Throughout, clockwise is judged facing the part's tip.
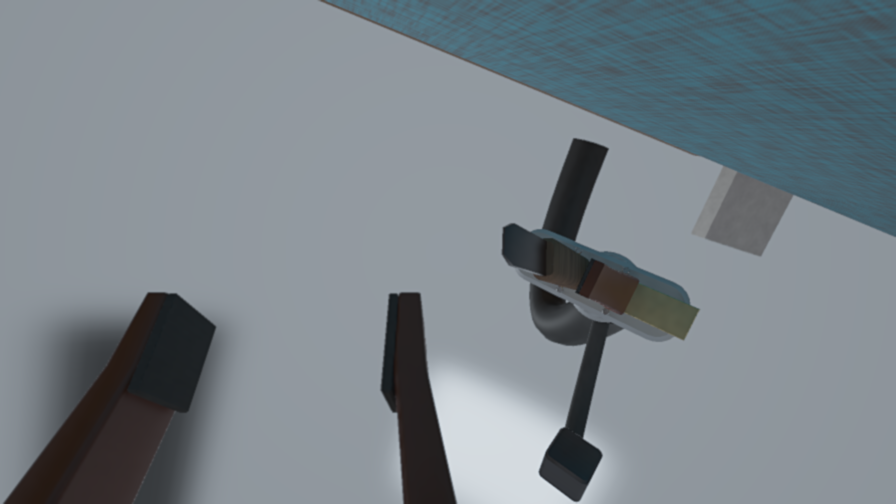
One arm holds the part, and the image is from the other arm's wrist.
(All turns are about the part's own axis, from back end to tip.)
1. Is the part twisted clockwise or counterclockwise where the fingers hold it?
counterclockwise
